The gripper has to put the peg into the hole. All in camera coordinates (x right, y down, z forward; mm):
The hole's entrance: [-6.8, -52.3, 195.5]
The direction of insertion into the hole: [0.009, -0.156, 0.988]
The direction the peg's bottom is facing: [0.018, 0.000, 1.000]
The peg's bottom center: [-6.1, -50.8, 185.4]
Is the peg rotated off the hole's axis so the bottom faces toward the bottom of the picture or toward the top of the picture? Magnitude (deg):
9° down

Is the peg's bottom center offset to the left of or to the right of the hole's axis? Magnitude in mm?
0.8 mm right

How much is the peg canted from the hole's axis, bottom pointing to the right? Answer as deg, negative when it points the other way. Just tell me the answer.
1
